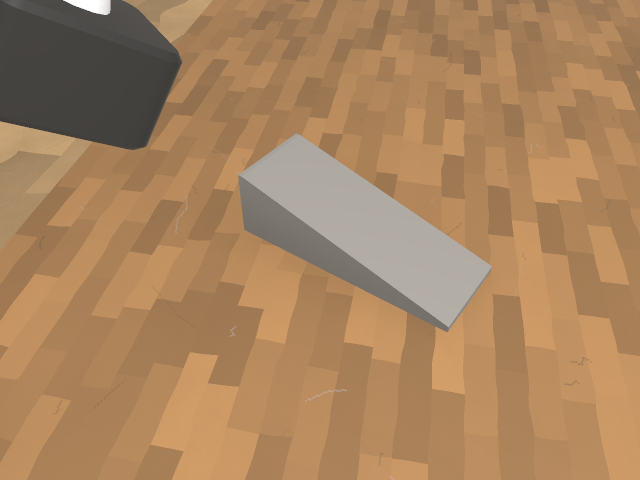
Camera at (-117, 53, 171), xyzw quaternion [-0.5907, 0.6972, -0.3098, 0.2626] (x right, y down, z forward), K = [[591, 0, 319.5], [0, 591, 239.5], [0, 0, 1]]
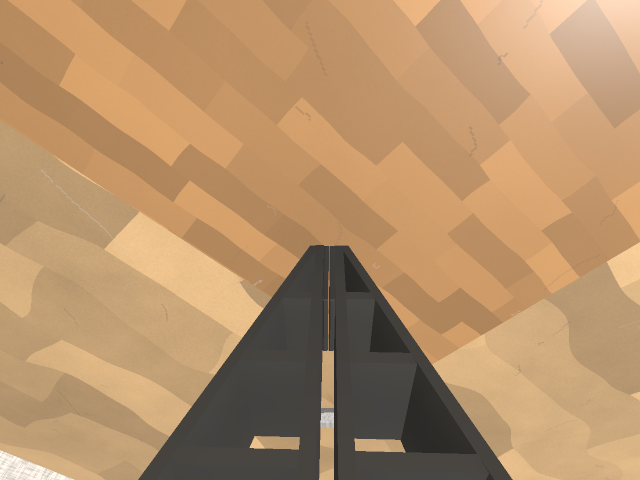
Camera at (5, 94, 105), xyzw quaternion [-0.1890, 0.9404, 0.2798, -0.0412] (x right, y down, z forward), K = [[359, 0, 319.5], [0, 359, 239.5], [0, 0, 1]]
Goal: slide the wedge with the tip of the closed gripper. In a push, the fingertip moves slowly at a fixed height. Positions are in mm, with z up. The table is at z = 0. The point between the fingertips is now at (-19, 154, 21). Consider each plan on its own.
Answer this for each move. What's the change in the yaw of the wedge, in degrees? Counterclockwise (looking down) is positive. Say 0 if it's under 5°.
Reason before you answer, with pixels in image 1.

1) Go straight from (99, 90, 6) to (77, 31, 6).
Center of mass: (337, 219)
Path: (160, 204) to (297, 221)
Looking along the push, its line passes 1 mm left of the center of mass.
That leaves almost no lever to turn it.
Answer: 0

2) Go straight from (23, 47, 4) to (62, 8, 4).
Center of mass: (337, 219)
Path: (274, 323) to (356, 240)
Looking along the push, its line passes 11 mm right of the center of mass.
Pushing on the right turns it counterclockwise.
Answer: 27
